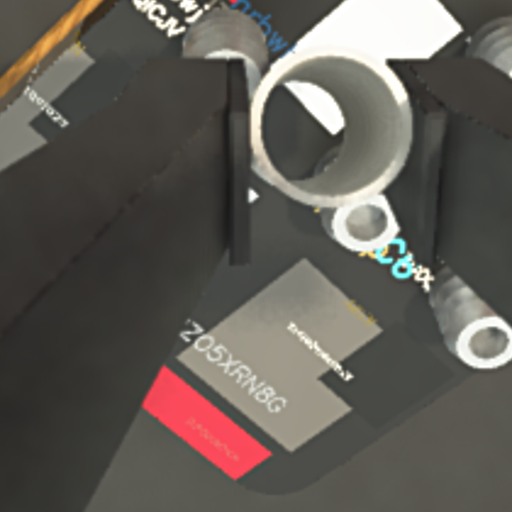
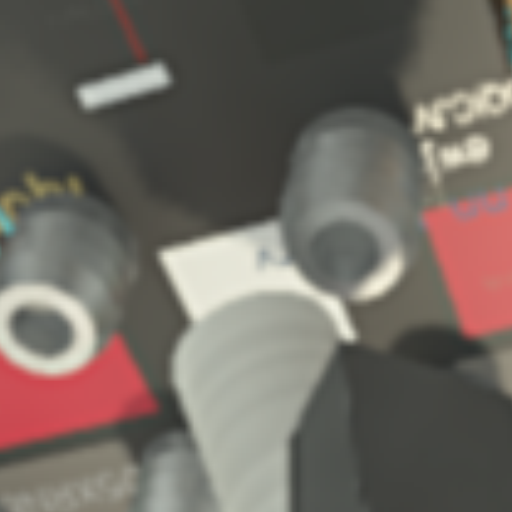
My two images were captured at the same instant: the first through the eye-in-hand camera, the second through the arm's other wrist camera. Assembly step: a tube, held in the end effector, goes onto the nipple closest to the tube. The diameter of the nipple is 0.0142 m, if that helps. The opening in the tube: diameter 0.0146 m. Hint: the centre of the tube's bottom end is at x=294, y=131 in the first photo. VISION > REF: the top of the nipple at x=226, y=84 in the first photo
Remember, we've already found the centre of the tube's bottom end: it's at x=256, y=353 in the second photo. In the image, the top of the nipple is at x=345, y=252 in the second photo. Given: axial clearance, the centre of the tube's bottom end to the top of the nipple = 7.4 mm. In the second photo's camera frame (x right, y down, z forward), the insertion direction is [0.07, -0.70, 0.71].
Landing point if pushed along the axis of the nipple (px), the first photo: x=290, y=111
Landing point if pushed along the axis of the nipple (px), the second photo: x=266, y=311
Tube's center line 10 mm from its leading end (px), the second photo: x=286, y=426
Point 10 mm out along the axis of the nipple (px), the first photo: x=227, y=110
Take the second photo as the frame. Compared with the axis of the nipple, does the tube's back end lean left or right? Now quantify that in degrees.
Right, 25 deg
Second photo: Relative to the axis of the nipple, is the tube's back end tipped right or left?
Right
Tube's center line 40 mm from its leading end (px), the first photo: x=330, y=126
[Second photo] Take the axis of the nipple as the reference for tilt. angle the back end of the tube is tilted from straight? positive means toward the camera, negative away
-6°
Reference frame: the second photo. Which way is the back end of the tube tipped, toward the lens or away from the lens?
Away from the lens
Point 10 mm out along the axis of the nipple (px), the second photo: x=335, y=309
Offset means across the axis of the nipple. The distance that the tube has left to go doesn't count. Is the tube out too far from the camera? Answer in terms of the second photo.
Yes
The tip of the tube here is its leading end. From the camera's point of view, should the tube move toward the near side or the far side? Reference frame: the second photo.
Toward the near side.
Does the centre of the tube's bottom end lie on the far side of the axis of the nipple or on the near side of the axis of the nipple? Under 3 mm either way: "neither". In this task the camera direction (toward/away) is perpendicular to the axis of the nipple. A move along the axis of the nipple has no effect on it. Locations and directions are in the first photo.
Far side
